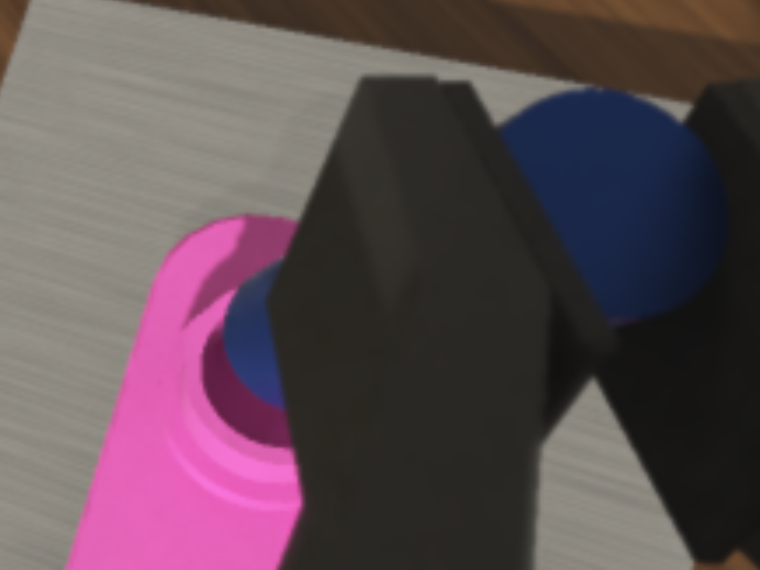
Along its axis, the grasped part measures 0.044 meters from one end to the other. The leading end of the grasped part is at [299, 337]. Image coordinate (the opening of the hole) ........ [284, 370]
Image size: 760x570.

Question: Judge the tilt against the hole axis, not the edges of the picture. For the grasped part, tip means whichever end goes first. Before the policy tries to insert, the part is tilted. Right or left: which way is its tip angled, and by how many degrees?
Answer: Left, 15 degrees
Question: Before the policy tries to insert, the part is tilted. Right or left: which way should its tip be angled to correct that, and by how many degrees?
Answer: Right, 15 degrees
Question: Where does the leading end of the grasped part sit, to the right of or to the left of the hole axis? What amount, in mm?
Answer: 0.0 mm
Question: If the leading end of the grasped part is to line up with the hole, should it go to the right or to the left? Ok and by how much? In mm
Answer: 0.0 mm
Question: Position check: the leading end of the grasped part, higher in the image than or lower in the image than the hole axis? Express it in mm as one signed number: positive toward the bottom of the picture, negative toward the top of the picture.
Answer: 0.0
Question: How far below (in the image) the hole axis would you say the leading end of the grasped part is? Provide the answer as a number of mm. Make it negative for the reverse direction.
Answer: 0.0
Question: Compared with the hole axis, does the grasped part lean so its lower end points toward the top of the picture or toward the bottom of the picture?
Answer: up
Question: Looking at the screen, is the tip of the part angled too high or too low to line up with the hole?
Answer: Too high
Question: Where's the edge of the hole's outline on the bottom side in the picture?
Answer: [294, 448]
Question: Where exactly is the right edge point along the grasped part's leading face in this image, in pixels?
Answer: [375, 335]
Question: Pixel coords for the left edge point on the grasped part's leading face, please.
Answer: [223, 339]
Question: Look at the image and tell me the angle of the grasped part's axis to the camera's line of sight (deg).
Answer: 24°
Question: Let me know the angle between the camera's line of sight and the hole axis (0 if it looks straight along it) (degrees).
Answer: 15°
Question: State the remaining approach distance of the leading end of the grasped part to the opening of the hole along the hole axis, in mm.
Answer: Can't tell exactly from nearly end-on: probably 0 to 15 mm. A side view would settle it.
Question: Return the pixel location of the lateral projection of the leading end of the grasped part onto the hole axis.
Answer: [299, 336]
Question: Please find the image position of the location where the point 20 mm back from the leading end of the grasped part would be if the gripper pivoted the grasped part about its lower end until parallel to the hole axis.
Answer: [331, 269]
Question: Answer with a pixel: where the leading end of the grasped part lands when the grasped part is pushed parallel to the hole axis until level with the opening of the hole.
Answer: [284, 370]
